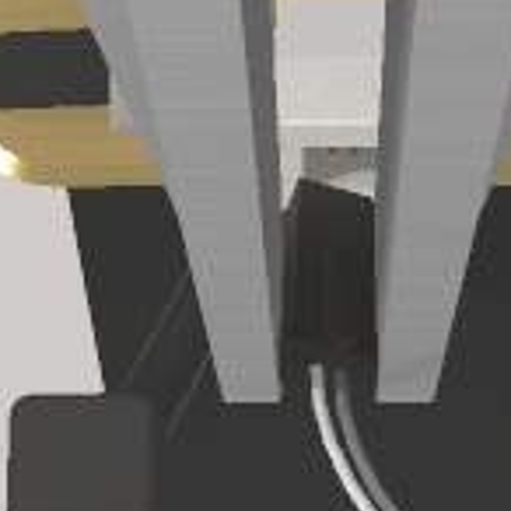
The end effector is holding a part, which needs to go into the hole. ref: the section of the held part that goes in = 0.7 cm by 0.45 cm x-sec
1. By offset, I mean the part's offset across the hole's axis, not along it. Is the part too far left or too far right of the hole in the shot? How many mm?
Left, 1 mm
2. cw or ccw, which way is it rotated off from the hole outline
cw
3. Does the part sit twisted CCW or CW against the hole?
It sits twisted 19° CW.
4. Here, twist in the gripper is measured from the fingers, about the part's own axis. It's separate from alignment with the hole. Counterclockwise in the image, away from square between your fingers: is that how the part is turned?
No
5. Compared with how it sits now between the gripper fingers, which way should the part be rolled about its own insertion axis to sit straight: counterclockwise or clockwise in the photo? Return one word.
counterclockwise
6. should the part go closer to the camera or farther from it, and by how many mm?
closer to the camera, 2 mm
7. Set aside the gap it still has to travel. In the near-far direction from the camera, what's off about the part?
It's too far from the camera.
